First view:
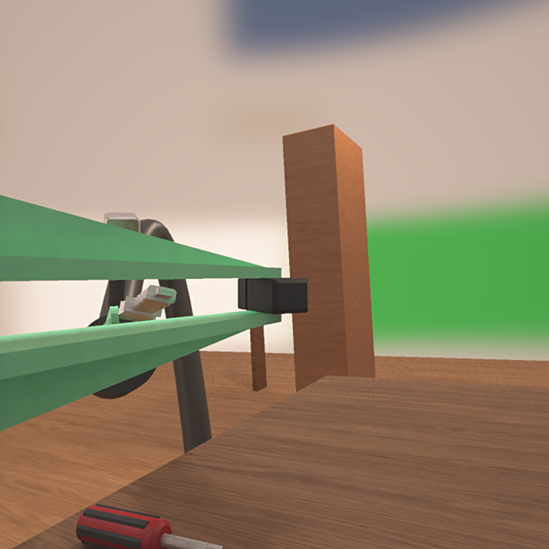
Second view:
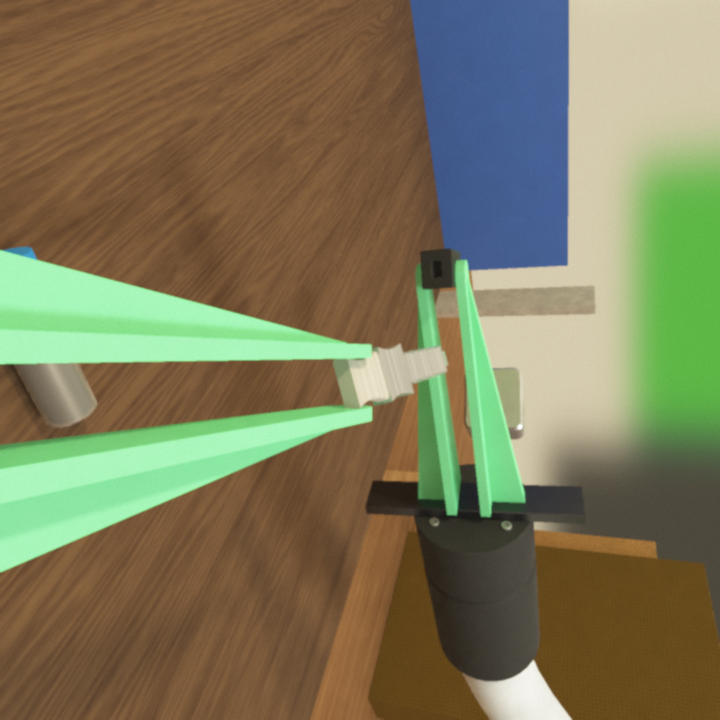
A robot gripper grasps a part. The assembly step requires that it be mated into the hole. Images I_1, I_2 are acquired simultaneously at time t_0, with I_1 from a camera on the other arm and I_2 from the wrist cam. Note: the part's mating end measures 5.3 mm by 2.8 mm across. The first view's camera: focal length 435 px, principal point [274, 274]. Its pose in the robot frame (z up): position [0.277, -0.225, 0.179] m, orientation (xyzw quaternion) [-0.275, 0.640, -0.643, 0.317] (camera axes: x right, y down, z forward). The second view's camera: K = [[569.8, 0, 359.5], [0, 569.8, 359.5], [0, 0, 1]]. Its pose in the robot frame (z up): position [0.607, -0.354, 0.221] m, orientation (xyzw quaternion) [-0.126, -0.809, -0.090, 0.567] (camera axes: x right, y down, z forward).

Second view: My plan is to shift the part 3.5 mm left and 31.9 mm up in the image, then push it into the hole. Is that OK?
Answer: No. Tilt the part's back end 12 deg right, pivoting on its tip. Turn it 14 deg clockwise, as seen from its back end. Then make that move, and slide it straight in.
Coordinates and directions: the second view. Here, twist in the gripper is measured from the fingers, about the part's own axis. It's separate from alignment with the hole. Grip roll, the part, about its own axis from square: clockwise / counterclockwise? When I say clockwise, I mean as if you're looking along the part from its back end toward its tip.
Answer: counterclockwise
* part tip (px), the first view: [165, 291]
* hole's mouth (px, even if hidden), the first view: [254, 292]
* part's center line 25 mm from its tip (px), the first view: [150, 302]
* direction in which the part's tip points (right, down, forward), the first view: [0.46, -0.20, -0.87]
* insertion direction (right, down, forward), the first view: [0.50, 0.00, -0.86]
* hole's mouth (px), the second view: [436, 269]
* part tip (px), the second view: [442, 358]
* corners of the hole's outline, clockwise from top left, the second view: [431, 261], [441, 260], [442, 277], [432, 278]
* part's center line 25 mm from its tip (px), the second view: [415, 366]
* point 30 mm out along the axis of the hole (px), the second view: [421, 267]
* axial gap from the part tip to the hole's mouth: 4.0 mm
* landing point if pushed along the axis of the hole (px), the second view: [444, 357]
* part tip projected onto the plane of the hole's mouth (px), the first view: [169, 291]
